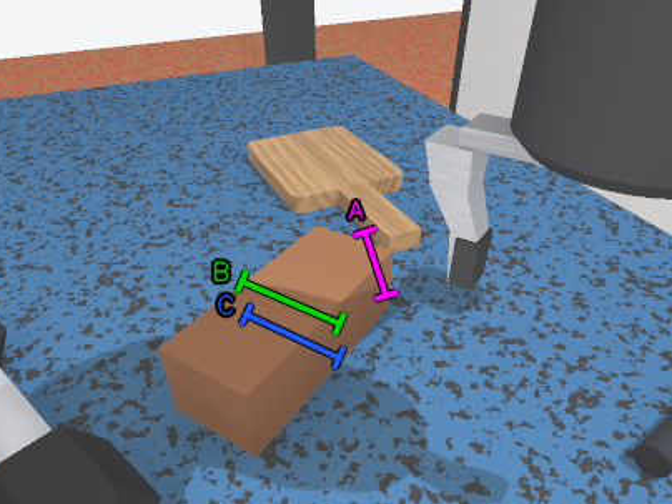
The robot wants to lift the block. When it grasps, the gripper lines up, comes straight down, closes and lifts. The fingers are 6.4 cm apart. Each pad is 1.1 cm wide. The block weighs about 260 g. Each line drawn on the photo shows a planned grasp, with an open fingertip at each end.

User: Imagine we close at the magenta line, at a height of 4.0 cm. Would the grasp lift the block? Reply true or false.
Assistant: false
